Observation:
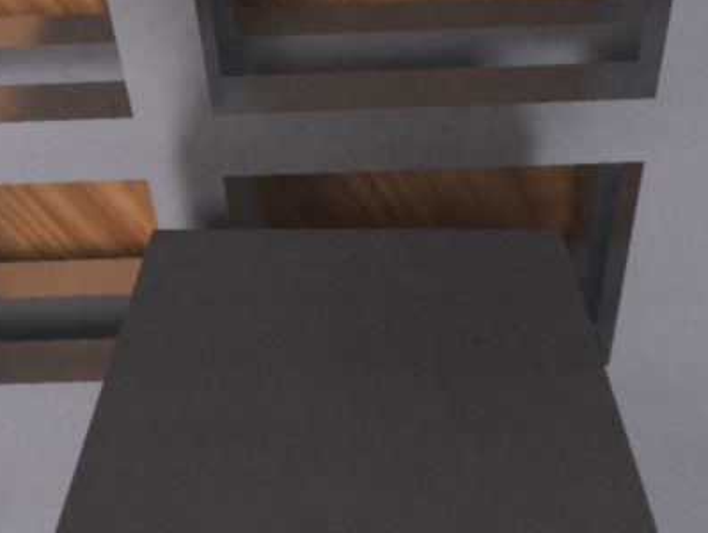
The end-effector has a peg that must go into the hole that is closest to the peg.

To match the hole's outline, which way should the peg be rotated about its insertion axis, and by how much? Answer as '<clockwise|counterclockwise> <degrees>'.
counterclockwise 2
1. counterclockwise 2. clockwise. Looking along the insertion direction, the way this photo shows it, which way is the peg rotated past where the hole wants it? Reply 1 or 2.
2
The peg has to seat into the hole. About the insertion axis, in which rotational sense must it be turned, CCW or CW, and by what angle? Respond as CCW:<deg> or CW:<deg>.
CCW:2
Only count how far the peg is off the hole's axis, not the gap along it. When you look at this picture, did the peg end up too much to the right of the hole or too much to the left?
left
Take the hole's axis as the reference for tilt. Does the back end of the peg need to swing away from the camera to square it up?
Yes
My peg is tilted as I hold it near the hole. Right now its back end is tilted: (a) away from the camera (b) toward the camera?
b
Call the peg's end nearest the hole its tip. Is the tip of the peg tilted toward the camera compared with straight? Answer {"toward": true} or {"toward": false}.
{"toward": false}
